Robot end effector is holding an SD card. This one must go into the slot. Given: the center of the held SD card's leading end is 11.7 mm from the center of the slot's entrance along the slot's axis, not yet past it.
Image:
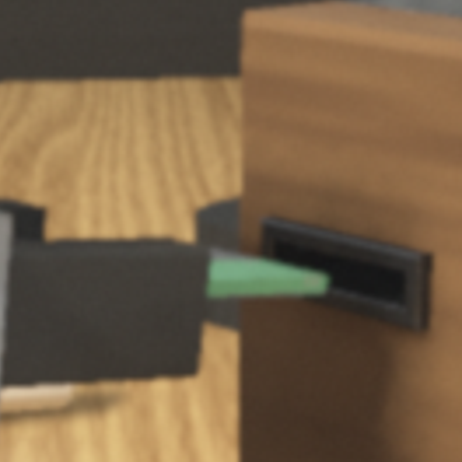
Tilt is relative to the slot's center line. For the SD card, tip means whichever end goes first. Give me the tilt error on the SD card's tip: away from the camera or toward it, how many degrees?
Away from the camera, 3°

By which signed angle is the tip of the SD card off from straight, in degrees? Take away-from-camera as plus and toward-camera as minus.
+3°

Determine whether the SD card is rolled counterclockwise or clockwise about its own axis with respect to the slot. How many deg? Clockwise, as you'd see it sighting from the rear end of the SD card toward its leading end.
0°

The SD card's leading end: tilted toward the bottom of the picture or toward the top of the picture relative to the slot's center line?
down

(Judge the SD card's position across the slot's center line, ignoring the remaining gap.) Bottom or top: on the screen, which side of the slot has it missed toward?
top

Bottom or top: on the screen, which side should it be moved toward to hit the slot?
bottom
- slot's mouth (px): (335, 273)
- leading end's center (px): (262, 269)
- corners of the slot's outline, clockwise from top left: (270, 239), (405, 272), (404, 308), (269, 273)
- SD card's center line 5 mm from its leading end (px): (231, 270)
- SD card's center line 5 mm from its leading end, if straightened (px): (230, 274)
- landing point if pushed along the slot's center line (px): (336, 256)
